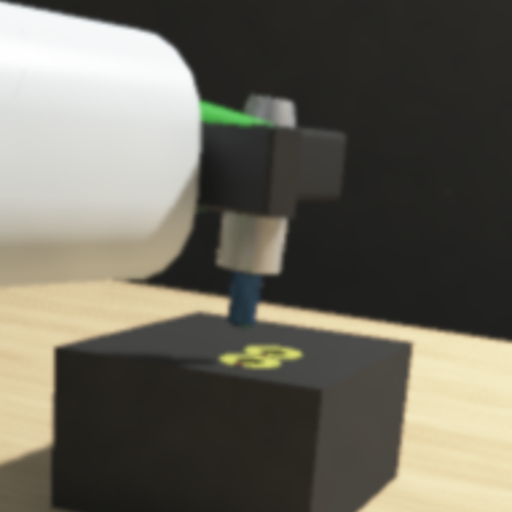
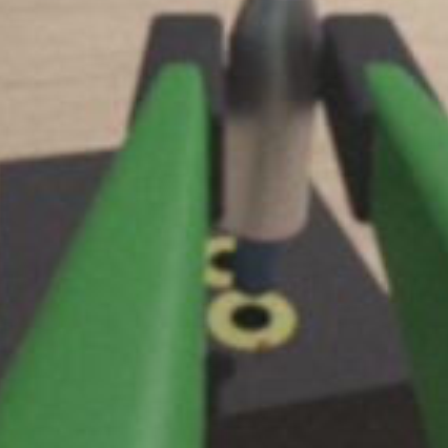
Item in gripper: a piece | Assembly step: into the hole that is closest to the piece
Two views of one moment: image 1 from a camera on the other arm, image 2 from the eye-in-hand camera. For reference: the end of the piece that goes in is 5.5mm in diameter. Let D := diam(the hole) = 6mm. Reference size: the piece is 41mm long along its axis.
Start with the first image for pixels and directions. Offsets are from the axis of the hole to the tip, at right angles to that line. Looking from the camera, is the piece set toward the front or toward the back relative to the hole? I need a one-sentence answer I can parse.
It is set toward the front.
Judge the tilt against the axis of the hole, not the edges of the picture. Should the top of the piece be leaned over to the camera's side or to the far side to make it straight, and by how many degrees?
To the far side, 3 degrees.
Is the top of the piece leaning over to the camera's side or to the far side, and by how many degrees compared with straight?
To the camera's side, 3 degrees.
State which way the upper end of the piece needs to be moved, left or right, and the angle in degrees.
Left, 4 degrees
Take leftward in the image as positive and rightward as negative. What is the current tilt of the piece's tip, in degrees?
4°
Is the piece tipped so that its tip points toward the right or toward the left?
Its tip points toward the left.
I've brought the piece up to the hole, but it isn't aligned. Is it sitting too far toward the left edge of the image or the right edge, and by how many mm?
The left edge, 2 mm
